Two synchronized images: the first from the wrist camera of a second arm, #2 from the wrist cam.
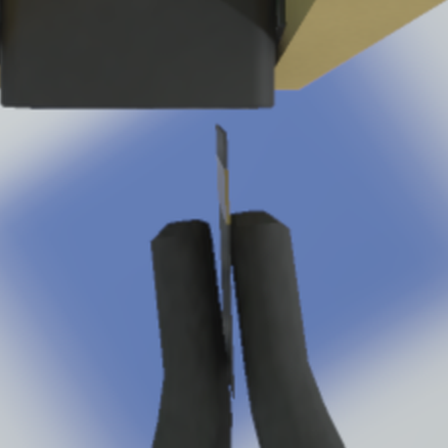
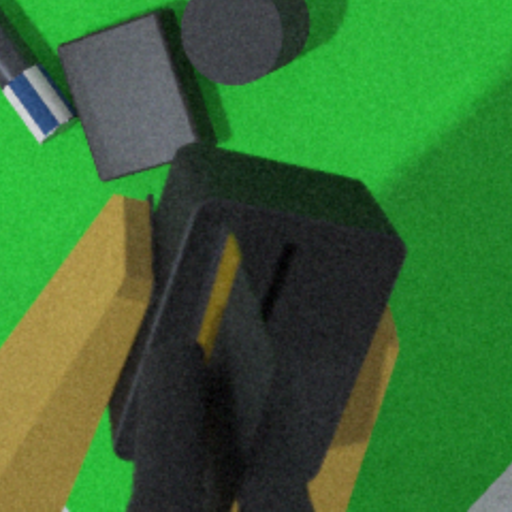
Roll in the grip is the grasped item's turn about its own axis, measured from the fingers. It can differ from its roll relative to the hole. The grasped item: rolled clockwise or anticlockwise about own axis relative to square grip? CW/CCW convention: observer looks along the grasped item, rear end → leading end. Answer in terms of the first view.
Clockwise

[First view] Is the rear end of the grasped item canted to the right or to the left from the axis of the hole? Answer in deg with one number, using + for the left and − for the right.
-2

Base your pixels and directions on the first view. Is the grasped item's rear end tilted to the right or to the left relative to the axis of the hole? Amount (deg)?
Right, 2°

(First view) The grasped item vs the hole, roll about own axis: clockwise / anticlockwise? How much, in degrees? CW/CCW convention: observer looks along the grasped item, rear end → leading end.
Anticlockwise, 2°

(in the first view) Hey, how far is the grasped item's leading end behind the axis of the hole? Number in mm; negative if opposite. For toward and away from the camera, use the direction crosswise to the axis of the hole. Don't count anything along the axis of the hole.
3.7

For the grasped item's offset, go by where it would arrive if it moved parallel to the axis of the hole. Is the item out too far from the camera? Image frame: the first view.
Yes

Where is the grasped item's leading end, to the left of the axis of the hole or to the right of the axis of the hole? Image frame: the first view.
Right

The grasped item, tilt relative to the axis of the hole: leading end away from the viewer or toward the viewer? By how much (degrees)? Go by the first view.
Toward, 2°

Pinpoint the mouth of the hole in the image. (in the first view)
[145, 108]

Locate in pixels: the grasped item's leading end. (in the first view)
[220, 128]

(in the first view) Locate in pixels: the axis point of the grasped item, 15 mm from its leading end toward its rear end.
[224, 250]

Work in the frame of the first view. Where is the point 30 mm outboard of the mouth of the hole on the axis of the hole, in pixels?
[144, 360]

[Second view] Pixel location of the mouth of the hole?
[255, 341]

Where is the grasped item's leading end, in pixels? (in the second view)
[196, 317]

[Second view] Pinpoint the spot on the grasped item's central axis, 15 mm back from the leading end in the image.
[215, 394]

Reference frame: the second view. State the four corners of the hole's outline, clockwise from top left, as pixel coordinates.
[286, 244], [296, 246], [226, 434], [216, 432]

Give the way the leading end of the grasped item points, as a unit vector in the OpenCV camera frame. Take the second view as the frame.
[-0.15, -0.26, 0.95]

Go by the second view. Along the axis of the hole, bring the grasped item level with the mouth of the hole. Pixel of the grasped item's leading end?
[193, 305]

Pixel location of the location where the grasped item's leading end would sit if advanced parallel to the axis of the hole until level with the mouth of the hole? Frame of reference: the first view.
[220, 109]
